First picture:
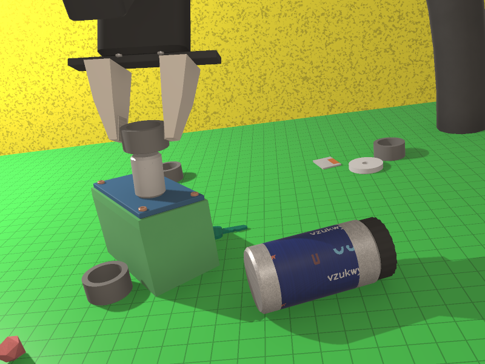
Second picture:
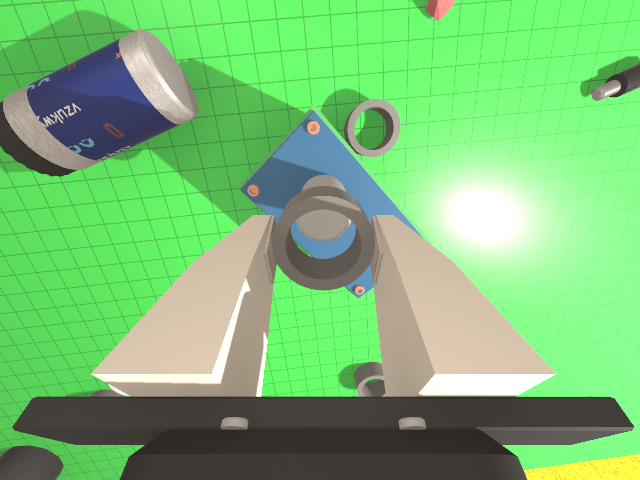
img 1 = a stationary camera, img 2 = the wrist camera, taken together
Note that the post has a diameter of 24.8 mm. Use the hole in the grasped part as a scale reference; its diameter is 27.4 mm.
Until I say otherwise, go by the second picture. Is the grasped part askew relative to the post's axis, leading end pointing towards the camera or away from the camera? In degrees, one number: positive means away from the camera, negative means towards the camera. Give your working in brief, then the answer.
If it were straight, the grasped part would be seen about 22° from end-on
It's seen about 20° from end-on
Its rear end leans 22 - 20 = 2° towards the camera, so its leading end points away from the camera
=> +2
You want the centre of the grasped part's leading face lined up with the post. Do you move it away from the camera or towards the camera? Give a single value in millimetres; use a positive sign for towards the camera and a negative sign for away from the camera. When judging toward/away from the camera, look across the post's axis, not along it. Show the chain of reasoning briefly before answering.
The second picture: leading end at (323, 229), post at (323, 217)
The first picture: leading end at (146, 147), post at (145, 153)
Let g be the gap along the axis, d the offset away from the second picture's camera, and s the offset to the right in the second picture
s ≈ -0.1 mm
In the second picture it looks 5.1 mm out along the axis: 0.33 g + 0.94 d = 5.1
In the first picture it looks 5.2 mm out along the axis: 0.97 g + 0.23 d + 0.09 s = 5.2
Solving: g = 4.5 mm, d = 3.9 mm
=> +3.9
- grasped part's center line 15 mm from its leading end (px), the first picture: (143, 129)
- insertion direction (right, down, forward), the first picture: [0.06, 0.95, 0.32]
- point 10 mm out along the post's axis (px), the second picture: (323, 225)
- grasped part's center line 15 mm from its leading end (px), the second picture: (323, 243)
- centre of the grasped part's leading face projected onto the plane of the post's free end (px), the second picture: (323, 225)
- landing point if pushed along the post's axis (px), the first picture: (147, 152)
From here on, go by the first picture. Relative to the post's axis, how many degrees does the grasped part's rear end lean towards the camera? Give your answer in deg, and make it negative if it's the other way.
+2
